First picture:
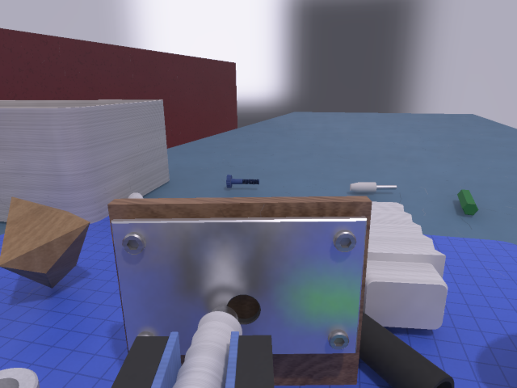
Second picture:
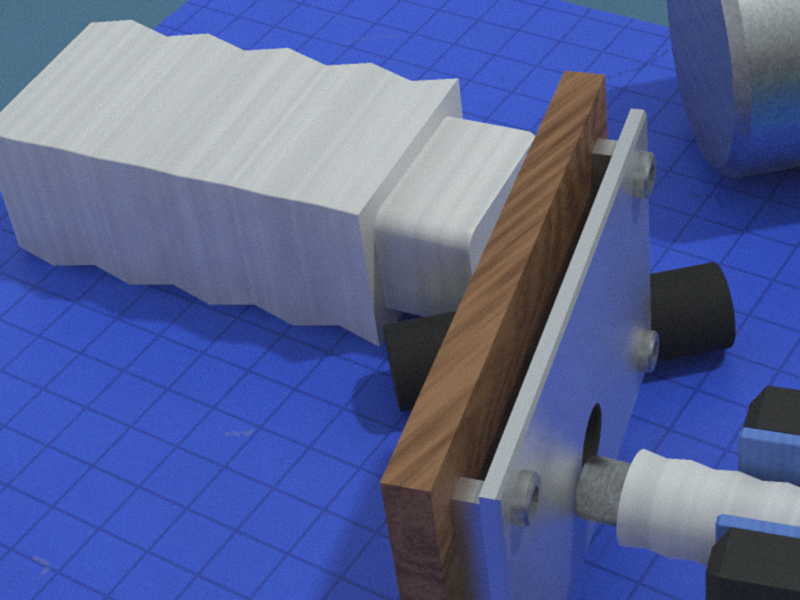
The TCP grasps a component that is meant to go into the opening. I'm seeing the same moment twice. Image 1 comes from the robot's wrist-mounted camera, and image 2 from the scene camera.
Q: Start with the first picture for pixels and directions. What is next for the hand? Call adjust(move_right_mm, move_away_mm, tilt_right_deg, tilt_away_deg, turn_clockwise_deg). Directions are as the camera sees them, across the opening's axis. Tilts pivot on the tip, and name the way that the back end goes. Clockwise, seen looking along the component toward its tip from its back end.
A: adjust(4.9, -2.6, 6, 0, 0)
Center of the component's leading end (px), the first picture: (224, 317)
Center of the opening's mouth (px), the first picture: (243, 309)
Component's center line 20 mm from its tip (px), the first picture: (206, 373)
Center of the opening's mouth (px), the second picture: (591, 442)
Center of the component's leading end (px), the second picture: (586, 486)
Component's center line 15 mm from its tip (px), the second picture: (711, 516)
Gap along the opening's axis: 1 mm
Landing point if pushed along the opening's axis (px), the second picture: (581, 485)
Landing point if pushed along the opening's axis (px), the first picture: (224, 316)
